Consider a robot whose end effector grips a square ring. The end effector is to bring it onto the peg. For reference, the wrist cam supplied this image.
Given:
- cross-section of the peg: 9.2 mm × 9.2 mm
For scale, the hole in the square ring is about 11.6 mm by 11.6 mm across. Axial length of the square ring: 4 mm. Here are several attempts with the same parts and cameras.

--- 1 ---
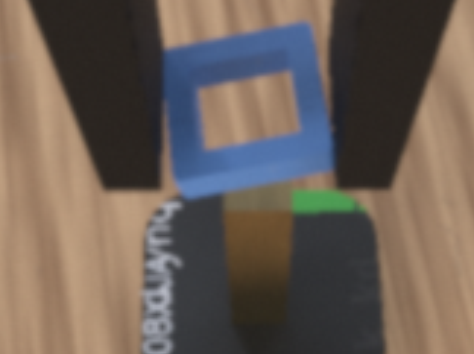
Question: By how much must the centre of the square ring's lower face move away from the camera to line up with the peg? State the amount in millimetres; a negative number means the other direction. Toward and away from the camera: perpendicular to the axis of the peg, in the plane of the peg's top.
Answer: 2
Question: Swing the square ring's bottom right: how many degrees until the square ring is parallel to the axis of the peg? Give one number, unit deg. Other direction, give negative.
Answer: -11.0
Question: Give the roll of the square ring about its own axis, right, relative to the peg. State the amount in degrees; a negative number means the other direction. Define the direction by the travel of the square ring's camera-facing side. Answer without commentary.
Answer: 5.7
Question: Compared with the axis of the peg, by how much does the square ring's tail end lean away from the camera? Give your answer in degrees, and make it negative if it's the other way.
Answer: -0.4
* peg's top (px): (257,180)
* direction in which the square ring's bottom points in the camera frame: [0.10, 0.37, 0.92]

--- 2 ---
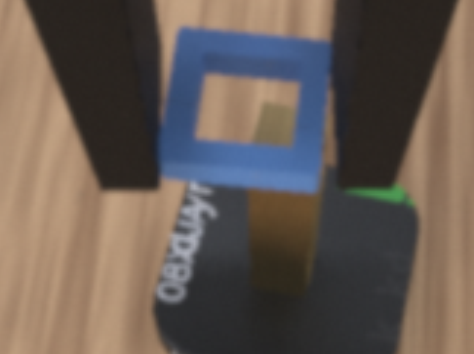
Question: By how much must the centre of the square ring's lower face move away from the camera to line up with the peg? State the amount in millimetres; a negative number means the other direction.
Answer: 5
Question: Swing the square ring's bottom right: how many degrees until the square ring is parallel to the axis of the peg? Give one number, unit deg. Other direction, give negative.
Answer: -1.6
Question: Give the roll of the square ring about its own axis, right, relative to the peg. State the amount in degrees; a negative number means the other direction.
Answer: 6.7
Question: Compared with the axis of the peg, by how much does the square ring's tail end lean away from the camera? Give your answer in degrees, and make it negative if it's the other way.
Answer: -1.3
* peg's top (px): (289,136)
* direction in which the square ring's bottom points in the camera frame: [-0.06, 0.37, 0.93]

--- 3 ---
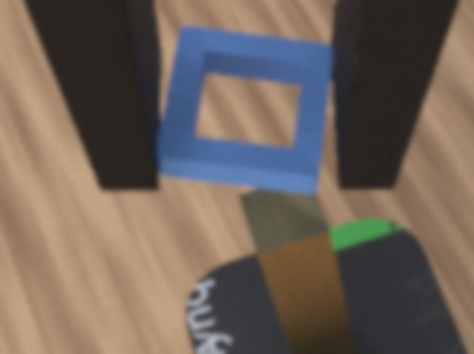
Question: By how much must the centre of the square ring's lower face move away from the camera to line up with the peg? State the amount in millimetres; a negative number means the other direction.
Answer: -8
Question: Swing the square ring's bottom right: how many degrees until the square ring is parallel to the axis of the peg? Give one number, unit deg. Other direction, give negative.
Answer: 8.5
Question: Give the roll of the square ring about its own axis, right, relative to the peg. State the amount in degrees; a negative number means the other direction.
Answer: -23.0
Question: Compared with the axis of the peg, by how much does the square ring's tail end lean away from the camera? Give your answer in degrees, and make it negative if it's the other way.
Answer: -7.1
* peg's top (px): (283,212)
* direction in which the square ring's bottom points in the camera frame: [-0.09, 0.39, 0.92]

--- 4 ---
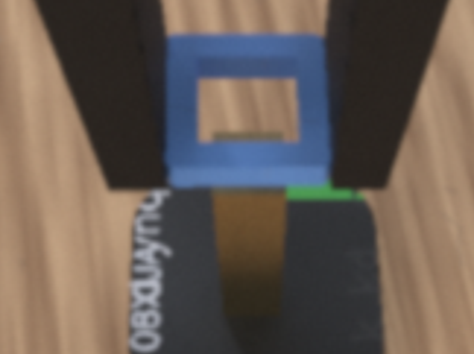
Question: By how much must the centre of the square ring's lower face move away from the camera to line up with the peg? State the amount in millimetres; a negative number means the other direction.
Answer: 0
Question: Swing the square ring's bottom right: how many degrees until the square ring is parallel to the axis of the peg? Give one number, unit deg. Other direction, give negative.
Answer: 0.0
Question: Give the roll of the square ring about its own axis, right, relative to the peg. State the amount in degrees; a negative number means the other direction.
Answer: 0.0
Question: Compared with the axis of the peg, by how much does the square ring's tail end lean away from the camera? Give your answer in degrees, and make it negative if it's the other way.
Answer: 0.0
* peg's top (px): (248,162)
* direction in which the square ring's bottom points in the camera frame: [-0.09, 0.39, 0.92]

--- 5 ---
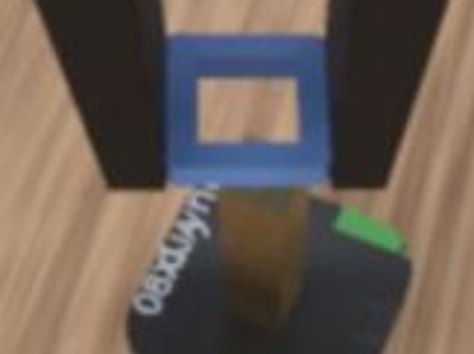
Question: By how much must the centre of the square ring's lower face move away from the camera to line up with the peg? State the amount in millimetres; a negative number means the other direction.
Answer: -1
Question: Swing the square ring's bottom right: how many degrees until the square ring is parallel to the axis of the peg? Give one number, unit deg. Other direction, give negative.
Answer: 0.2
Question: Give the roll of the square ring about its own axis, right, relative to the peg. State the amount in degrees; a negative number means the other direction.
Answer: 24.7
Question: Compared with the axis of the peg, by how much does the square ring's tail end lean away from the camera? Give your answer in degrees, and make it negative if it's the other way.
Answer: -0.3
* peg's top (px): (265,173)
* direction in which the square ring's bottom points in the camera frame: [-0.09, 0.38, 0.92]

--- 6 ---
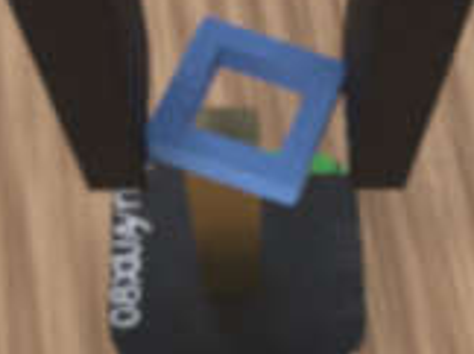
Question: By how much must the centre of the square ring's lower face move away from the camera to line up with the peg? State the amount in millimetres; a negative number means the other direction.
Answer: 2
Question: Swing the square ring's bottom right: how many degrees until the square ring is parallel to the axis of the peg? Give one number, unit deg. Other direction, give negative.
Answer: 0.6
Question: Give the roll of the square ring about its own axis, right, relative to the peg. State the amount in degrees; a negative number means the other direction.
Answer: -22.3
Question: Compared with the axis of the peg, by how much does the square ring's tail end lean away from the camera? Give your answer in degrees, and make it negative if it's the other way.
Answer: 1.9
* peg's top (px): (221,138)
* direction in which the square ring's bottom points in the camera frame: [-0.09, 0.39, 0.92]

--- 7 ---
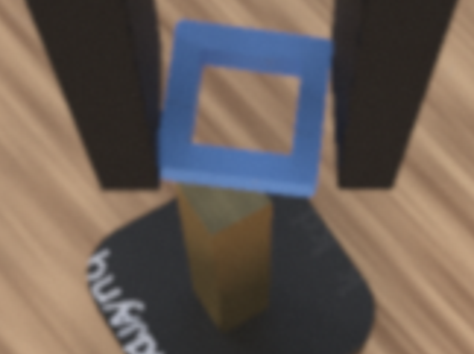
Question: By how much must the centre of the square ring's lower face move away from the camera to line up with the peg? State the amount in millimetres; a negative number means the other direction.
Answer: -2
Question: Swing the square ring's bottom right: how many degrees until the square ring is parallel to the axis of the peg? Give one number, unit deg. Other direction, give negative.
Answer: -0.6
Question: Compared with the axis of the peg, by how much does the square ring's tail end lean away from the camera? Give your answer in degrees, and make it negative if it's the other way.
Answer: -7.7
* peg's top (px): (223,191)
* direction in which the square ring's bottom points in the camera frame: [-0.09, 0.21, 0.97]

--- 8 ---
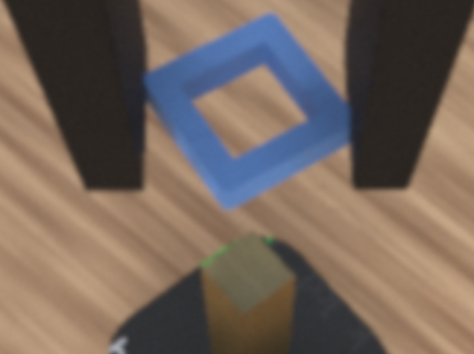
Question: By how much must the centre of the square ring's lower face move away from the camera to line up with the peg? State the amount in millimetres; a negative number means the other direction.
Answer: -8
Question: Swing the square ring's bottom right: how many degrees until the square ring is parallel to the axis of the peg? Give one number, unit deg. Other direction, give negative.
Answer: 0.0
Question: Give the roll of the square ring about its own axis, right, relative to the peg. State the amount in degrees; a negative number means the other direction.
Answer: -6.9
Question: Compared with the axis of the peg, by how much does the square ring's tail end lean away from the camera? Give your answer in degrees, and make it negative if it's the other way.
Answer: 0.0
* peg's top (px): (248,271)
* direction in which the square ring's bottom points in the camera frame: [-0.09, 0.39, 0.92]
